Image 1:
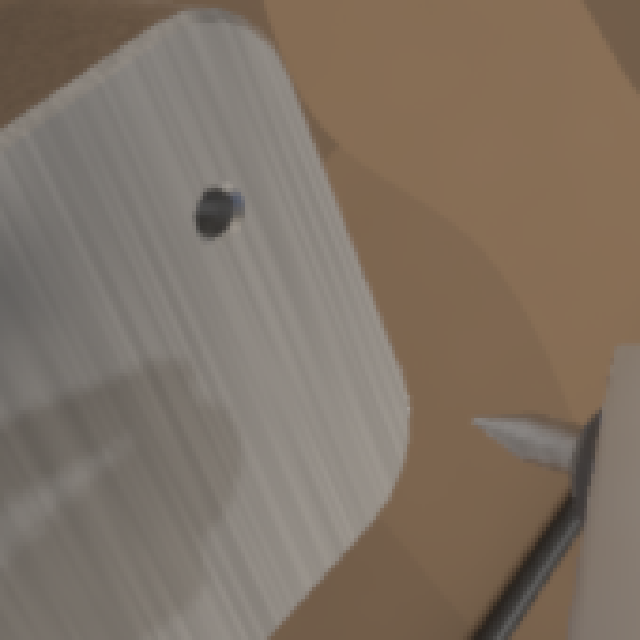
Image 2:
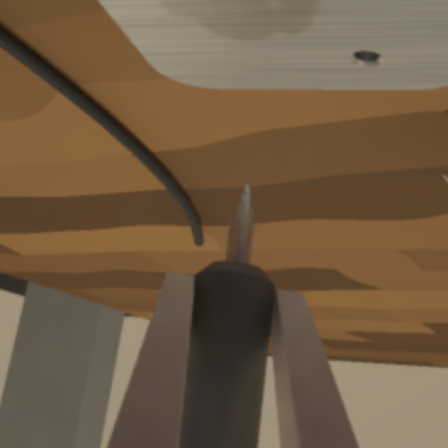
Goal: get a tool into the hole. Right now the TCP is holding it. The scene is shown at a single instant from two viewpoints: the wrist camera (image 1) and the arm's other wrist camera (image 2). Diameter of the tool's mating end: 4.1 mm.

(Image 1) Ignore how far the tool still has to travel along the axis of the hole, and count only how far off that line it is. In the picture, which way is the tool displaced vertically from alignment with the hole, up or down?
Down
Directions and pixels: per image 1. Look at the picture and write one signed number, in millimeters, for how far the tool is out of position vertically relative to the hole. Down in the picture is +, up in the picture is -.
+11.5 mm
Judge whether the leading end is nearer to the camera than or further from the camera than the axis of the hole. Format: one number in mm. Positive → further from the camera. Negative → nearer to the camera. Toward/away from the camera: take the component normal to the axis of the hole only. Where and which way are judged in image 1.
+13.2
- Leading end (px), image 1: (475, 420)
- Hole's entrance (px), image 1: (219, 214)
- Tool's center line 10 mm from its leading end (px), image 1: (568, 448)
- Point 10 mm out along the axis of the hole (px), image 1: (302, 232)
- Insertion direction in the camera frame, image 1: [-0.83, -0.10, 0.54]
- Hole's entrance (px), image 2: (366, 58)
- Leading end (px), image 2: (247, 185)
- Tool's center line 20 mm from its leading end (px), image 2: (231, 311)
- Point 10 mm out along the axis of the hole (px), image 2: (361, 115)
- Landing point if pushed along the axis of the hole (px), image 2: (264, 60)
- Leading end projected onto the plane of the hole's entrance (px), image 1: (287, 367)
